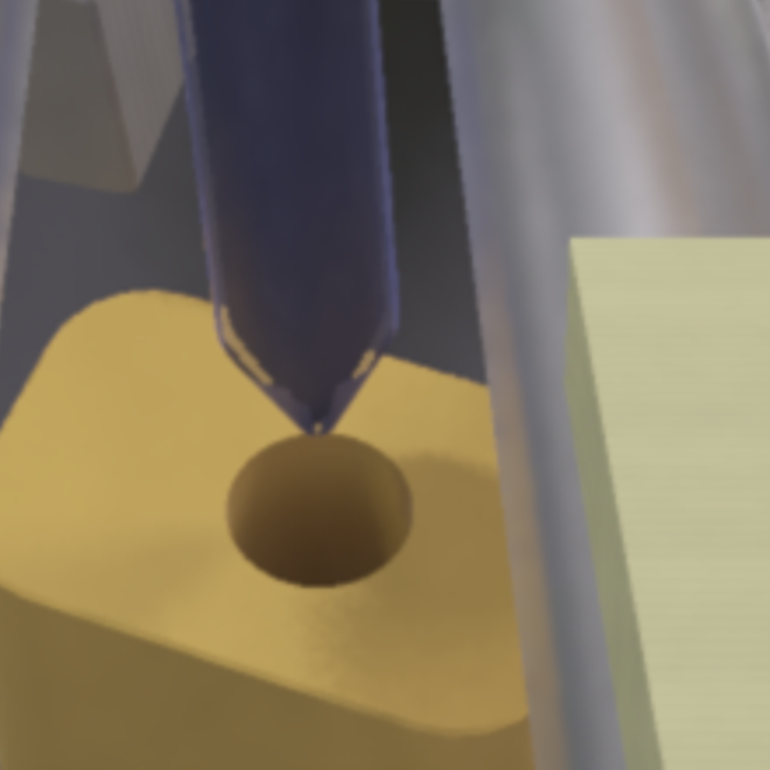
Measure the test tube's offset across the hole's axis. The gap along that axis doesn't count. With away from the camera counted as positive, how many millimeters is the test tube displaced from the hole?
1.3 mm

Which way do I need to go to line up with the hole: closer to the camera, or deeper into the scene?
Closer to the camera.

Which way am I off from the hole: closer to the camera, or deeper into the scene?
Deeper into the scene.

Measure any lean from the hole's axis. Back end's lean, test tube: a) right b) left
b

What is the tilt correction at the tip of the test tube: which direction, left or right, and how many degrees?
Left, 2°

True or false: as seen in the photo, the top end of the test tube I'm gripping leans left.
True
